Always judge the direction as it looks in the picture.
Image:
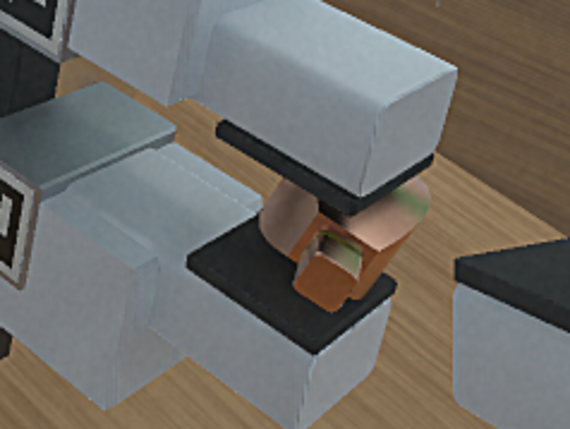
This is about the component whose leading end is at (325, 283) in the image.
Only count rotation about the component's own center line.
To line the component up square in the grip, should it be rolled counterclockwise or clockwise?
Counterclockwise
